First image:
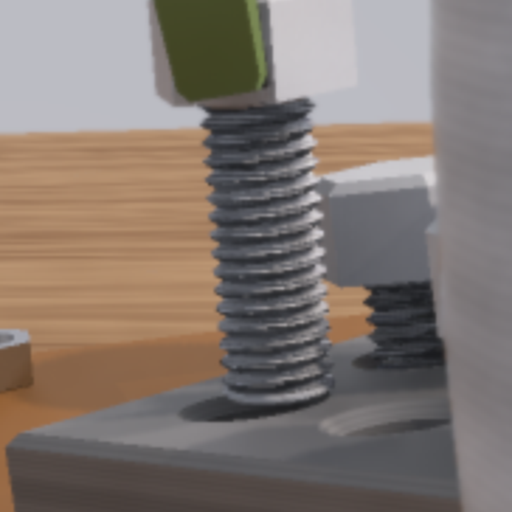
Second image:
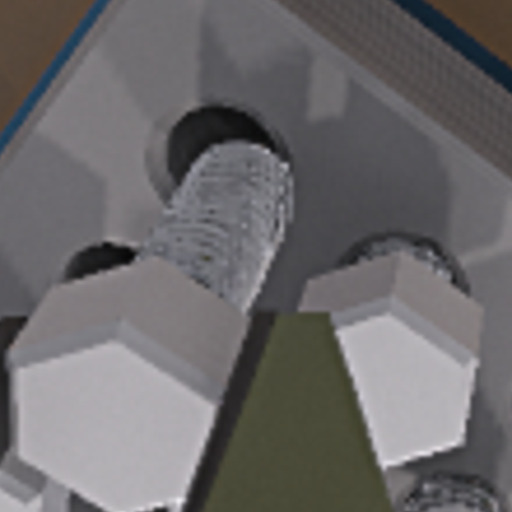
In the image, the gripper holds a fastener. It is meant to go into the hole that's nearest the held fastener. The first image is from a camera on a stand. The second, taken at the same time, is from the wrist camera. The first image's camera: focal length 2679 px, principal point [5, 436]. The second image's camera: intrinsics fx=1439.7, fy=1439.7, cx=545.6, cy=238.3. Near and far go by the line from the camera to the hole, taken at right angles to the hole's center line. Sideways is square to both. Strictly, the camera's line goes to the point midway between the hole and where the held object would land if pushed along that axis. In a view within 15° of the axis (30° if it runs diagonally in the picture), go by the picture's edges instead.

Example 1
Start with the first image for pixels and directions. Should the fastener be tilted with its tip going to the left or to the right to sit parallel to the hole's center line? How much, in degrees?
3 degrees right
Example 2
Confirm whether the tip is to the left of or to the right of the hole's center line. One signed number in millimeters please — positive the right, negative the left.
+2.8
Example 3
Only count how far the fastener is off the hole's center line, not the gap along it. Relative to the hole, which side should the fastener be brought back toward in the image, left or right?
Left
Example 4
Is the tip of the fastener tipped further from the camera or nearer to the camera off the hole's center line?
Further
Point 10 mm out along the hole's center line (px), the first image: [240, 310]
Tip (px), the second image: [244, 187]
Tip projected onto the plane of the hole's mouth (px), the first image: [279, 397]
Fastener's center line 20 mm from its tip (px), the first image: [264, 202]
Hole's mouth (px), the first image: [253, 404]
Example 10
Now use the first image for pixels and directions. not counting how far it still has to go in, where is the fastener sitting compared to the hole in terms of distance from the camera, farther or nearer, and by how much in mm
farther, 2.2 mm
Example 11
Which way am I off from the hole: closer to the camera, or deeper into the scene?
Deeper into the scene.
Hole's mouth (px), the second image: [218, 165]
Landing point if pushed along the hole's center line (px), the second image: [245, 185]
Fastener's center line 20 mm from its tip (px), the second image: [191, 286]
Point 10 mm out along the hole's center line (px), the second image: [196, 205]
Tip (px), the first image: [279, 391]
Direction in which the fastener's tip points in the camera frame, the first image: [0.10, 0.96, 0.25]
